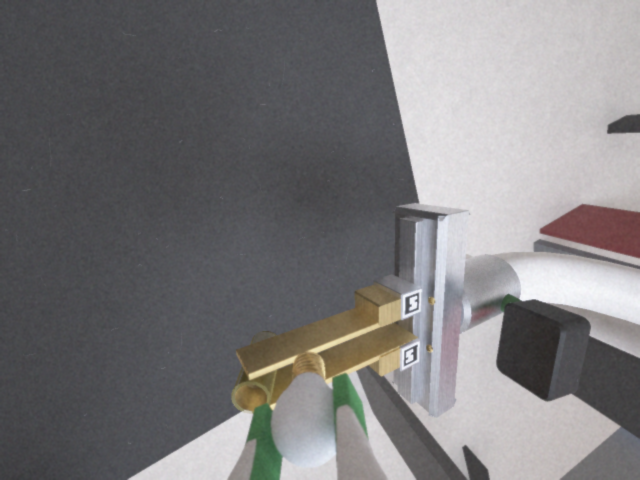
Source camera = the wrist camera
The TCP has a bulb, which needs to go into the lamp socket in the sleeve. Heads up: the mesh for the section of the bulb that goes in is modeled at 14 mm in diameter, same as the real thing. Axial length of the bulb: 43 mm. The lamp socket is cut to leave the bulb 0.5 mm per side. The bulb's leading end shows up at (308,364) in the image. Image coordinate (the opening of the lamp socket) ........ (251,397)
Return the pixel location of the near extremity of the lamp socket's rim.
(253,384)
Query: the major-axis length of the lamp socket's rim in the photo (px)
32 px
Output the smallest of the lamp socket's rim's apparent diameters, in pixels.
26 px
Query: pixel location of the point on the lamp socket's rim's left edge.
(235,395)
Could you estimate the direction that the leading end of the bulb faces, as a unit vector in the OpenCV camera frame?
[-0.04, -0.26, 0.96]
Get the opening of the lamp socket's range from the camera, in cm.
16.1 cm
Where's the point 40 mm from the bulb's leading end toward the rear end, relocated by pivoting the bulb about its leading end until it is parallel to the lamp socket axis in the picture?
(303,448)
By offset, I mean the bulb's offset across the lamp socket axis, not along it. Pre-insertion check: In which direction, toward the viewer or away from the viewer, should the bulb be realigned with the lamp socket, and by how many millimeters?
Away from the viewer, 24 mm
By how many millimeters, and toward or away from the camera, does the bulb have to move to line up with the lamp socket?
24 mm away from the camera.
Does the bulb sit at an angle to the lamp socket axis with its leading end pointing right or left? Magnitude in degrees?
left, 2°
